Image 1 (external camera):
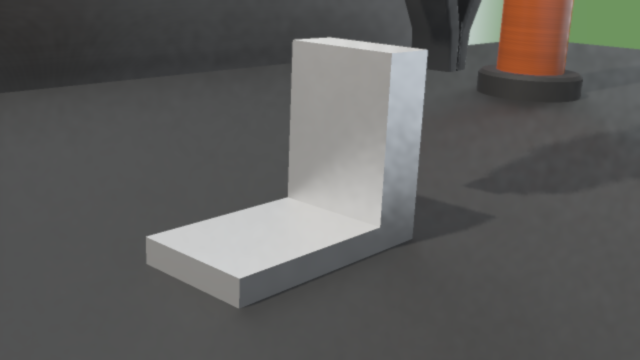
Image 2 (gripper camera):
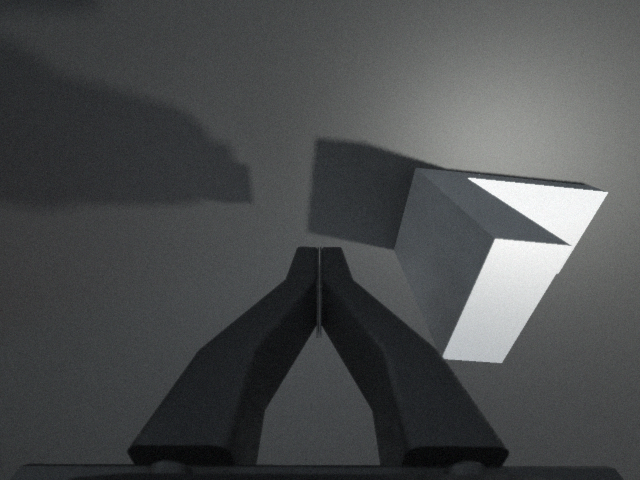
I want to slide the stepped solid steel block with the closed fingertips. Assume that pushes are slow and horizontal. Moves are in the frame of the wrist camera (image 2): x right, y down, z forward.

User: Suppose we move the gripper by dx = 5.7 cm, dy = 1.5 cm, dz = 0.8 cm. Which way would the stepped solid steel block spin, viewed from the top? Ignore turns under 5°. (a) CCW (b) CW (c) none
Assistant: a

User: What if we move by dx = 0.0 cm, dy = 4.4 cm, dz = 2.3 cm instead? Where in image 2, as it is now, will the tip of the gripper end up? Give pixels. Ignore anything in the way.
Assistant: (319, 369)

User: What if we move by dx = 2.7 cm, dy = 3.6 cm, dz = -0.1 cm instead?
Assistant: (398, 378)

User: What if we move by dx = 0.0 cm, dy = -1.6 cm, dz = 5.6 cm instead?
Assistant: (319, 229)

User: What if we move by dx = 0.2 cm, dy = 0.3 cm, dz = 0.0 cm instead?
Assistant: (326, 279)

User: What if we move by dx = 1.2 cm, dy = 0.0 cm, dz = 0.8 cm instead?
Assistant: (352, 268)

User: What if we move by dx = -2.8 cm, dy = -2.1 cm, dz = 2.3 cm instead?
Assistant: (252, 216)

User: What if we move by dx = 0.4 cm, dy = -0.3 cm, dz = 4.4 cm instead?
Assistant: (326, 255)
